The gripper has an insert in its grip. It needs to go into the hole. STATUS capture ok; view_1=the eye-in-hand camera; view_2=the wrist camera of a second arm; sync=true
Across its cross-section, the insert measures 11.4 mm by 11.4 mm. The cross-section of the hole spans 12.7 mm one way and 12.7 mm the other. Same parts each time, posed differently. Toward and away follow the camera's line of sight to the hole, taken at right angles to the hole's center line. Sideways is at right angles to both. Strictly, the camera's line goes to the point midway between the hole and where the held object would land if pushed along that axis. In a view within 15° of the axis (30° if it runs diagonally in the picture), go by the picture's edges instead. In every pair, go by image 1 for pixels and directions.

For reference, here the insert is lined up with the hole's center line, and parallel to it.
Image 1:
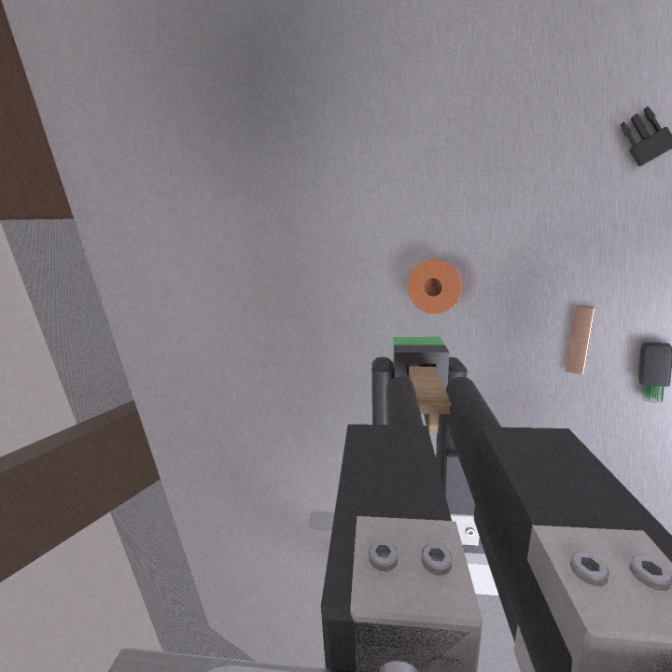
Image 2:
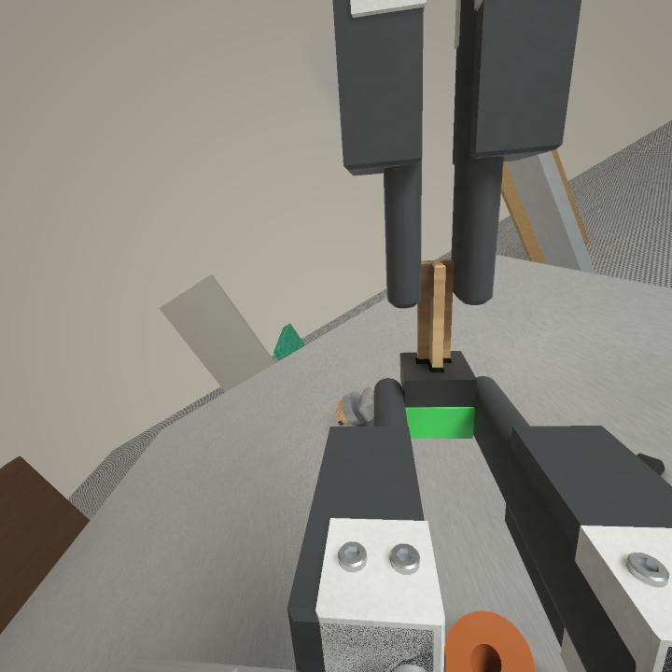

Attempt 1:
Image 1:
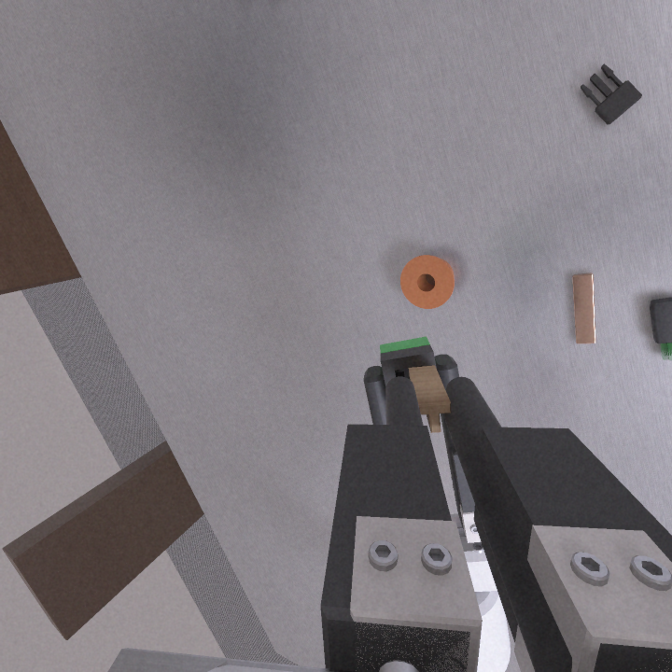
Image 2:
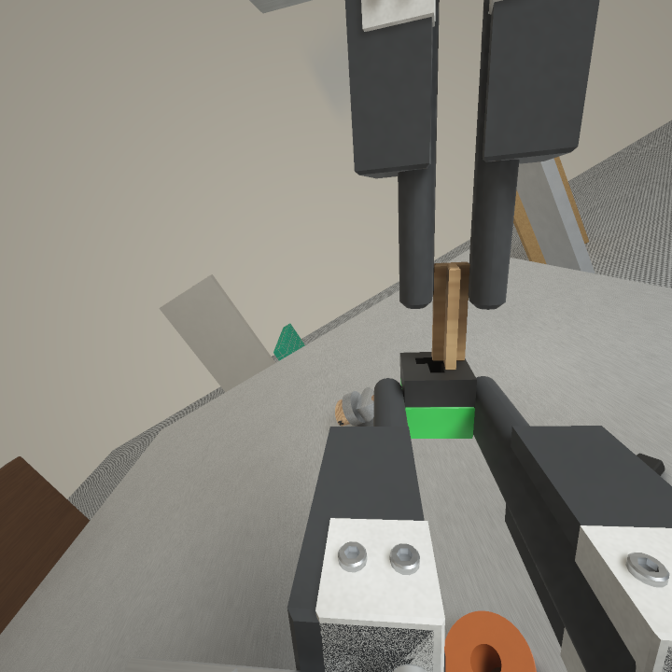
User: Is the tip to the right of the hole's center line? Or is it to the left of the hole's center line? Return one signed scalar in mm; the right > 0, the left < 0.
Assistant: 5.1

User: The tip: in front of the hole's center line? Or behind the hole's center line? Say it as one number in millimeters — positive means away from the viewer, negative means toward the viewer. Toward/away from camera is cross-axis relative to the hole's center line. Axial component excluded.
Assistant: -0.1

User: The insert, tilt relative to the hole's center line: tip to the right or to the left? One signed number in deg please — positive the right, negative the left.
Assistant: 0
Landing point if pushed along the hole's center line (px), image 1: (422, 377)
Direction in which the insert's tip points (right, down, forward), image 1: [0.11, -0.29, 0.95]

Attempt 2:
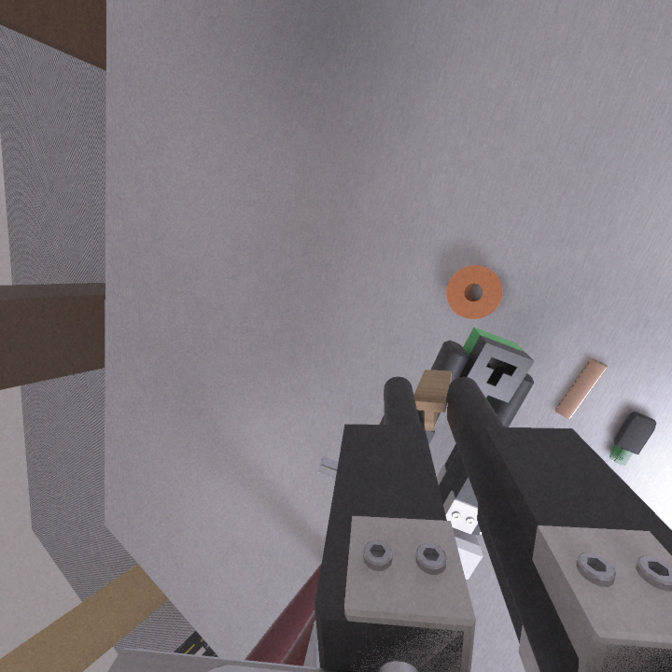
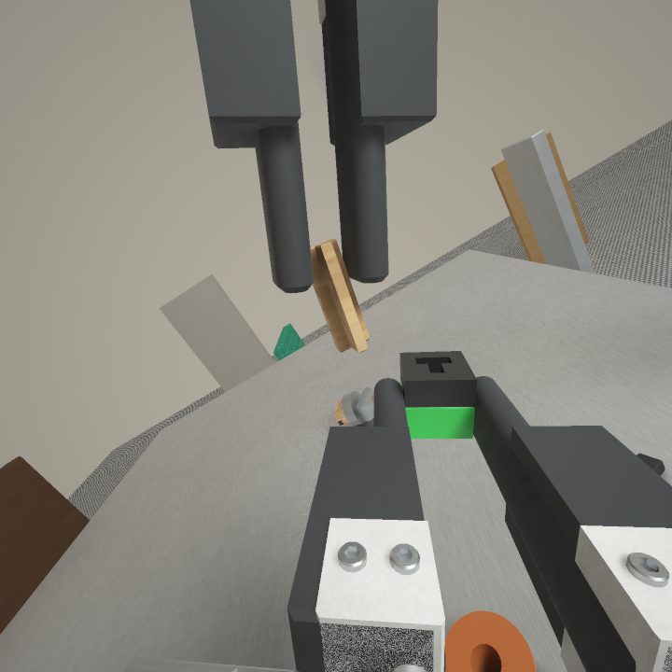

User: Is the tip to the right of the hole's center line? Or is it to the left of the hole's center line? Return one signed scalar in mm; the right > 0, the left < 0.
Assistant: -24.8

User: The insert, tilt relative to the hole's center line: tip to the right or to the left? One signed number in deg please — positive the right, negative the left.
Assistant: 9
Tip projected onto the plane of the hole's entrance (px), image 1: (434, 370)
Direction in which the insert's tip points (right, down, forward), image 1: [0.36, -0.21, 0.91]

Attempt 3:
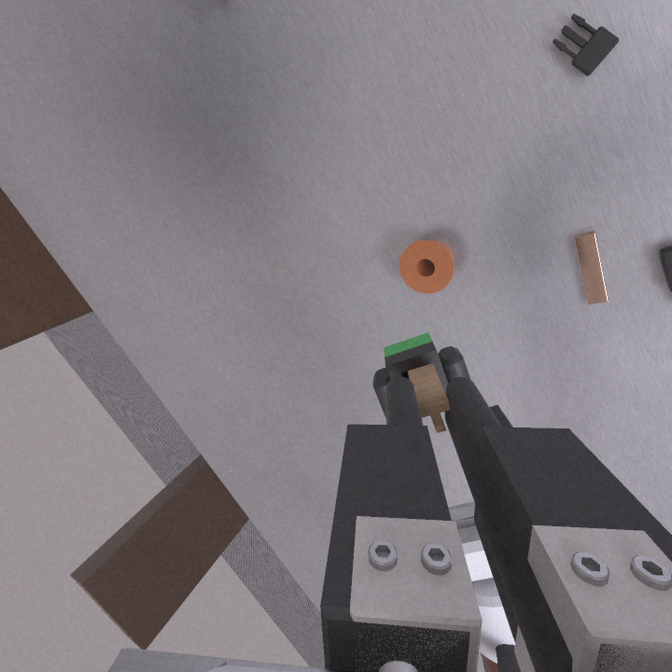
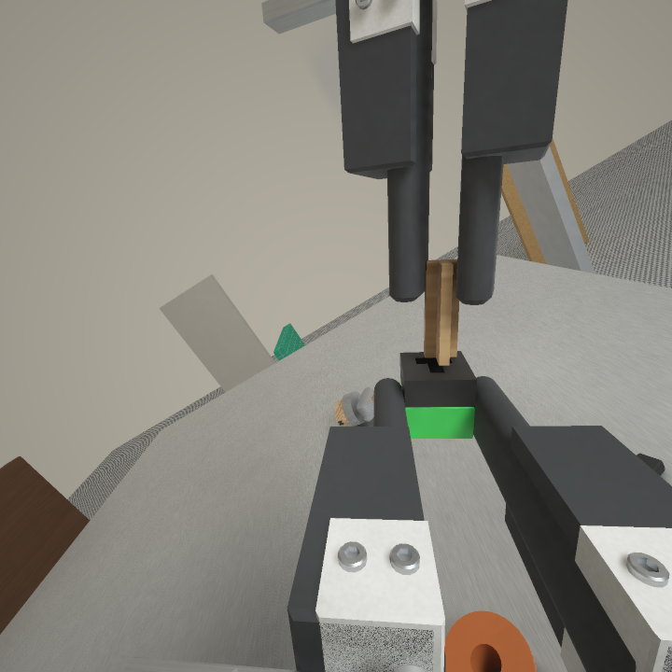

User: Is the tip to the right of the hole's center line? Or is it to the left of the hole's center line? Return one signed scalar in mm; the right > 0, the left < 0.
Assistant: 2.4

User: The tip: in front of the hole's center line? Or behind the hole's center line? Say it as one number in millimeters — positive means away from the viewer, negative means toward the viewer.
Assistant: -1.3
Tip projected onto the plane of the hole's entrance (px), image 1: (423, 376)
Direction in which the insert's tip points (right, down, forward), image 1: [0.11, -0.29, 0.95]

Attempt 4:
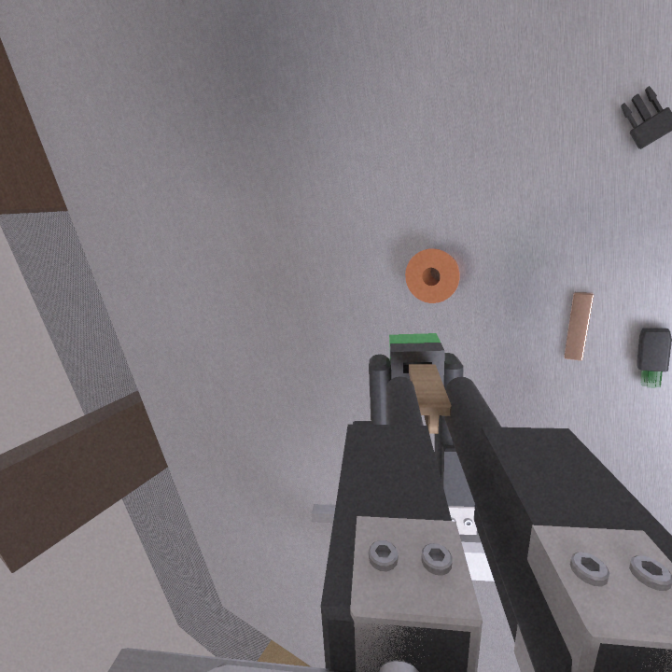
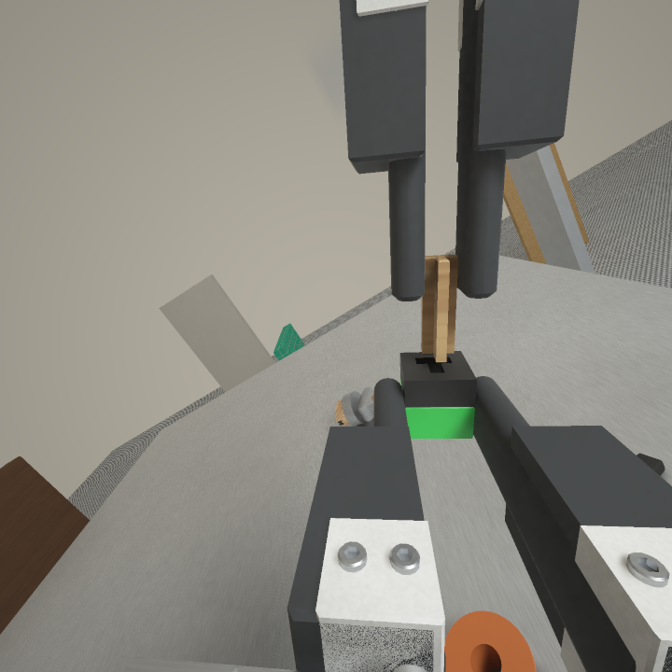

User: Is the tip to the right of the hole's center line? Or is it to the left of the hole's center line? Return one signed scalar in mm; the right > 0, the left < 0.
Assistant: 1.7

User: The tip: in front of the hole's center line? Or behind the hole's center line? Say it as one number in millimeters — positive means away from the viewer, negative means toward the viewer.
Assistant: -0.6

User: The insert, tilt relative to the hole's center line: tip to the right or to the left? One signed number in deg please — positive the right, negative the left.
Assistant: 0
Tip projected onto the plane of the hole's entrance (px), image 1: (420, 373)
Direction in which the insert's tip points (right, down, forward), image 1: [0.11, -0.34, 0.94]
